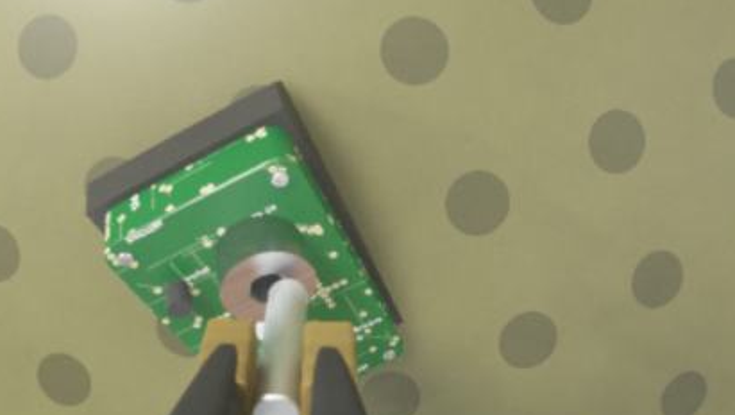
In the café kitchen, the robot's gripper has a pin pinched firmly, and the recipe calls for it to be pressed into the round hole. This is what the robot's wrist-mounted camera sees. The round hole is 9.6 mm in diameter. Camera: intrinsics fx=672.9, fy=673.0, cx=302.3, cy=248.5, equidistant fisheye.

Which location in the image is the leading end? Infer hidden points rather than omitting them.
(288,295)
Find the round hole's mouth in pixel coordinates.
(268,289)
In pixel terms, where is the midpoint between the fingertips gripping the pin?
(280,363)
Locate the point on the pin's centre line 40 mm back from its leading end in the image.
(278,396)
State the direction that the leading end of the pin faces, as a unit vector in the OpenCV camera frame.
[0.03, -0.42, 0.91]
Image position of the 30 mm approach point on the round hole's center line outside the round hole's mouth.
(292,385)
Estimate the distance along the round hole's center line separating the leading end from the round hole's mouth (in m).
0.0040 m
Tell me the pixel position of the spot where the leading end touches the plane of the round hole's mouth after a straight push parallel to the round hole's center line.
(285,284)
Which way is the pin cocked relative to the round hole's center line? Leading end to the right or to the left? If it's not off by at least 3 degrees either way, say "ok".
right
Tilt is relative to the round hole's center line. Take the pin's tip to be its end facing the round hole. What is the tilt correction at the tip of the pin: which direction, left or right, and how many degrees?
Left, 10°
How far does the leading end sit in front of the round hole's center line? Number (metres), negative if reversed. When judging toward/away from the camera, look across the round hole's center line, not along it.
0.0004
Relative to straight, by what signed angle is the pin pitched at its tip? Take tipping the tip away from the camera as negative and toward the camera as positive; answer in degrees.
-19°
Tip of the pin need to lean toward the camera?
Yes
